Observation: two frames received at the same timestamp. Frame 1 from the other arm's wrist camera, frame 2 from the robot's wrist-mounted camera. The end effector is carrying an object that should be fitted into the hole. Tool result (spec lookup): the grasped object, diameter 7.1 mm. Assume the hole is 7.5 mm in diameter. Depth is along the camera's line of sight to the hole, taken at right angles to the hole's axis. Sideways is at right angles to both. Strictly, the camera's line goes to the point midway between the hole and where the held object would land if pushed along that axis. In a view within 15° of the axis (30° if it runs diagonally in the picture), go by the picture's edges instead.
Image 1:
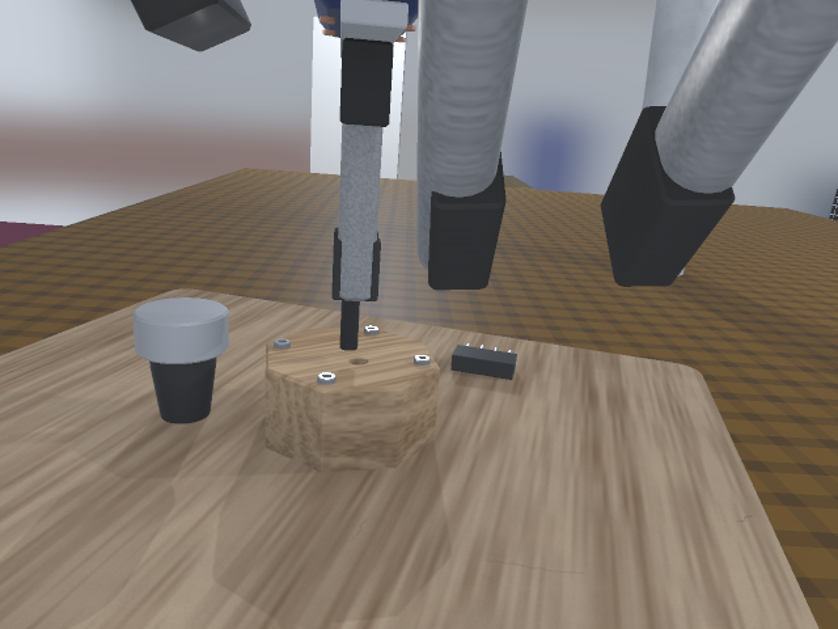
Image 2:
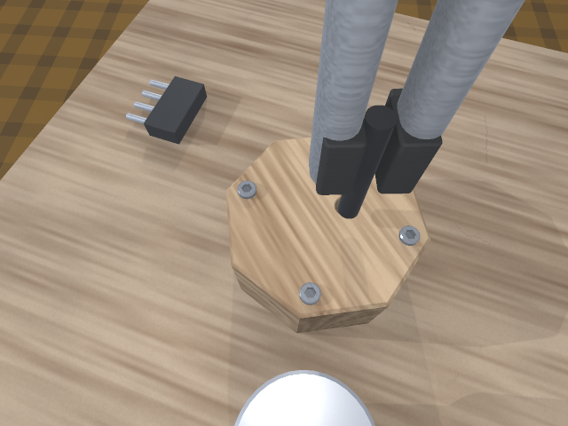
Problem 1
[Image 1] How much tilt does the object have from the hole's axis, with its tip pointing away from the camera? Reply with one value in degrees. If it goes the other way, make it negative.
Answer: 0
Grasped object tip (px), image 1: (348, 347)
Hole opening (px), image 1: (358, 360)
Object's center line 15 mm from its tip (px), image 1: (350, 311)
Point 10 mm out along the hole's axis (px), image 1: (359, 337)
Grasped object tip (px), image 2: (348, 209)
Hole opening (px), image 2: (345, 206)
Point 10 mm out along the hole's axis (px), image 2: (350, 192)
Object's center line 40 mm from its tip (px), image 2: (374, 134)
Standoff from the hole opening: 5.5 mm
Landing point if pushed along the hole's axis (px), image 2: (345, 216)
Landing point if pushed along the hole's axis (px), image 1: (348, 360)
